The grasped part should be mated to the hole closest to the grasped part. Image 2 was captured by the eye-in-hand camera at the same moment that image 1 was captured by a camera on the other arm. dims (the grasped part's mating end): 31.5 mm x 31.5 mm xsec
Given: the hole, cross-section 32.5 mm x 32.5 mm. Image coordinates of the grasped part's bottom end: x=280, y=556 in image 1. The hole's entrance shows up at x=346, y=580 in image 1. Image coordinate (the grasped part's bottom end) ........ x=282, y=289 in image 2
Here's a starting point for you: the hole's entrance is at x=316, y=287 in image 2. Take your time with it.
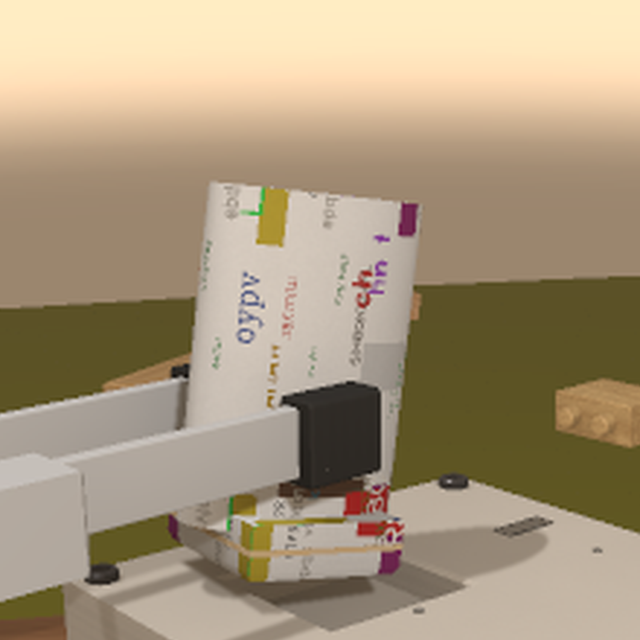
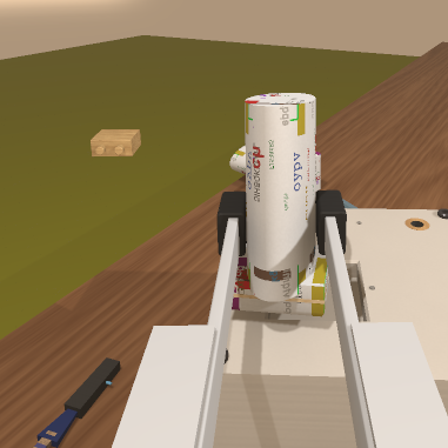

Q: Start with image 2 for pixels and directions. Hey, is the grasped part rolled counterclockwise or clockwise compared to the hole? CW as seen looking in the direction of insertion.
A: clockwise
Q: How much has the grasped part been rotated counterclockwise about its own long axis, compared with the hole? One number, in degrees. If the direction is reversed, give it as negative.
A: -6.1
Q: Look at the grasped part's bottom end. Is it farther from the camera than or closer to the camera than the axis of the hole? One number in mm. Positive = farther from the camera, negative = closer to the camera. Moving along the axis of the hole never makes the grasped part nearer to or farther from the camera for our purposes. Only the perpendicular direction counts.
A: -5.8
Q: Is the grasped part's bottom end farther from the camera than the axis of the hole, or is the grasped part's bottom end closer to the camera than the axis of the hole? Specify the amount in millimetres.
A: 5.8 mm closer
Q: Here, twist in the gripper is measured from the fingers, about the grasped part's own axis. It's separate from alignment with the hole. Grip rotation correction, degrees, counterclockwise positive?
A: +9.4°
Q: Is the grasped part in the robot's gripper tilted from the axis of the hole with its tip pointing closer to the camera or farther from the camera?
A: closer
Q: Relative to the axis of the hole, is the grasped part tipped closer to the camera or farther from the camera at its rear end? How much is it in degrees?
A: 9.2° farther
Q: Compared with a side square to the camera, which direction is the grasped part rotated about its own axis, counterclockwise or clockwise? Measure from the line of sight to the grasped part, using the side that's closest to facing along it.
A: clockwise
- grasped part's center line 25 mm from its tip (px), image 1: x=294, y=423
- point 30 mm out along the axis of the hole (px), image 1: x=343, y=420
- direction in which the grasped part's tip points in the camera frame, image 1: [-0.12, 0.98, 0.14]
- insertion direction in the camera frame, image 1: [0.00, 0.97, 0.25]
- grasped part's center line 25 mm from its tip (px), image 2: x=281, y=219
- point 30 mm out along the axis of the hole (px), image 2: x=316, y=211
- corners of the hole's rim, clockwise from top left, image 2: x=274, y=259, x=357, y=261, x=367, y=319, x=267, y=317
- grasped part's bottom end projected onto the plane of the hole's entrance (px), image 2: x=282, y=297
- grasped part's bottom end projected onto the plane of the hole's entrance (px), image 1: x=281, y=570
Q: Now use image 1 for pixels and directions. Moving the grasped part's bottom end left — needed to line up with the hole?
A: no
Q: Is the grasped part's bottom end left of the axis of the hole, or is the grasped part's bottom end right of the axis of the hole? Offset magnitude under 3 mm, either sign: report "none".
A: left
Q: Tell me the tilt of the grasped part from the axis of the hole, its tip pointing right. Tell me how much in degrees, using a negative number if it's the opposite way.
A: -7.2
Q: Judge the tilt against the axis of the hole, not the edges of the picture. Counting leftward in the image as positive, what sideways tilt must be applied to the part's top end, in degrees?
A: 7.2°
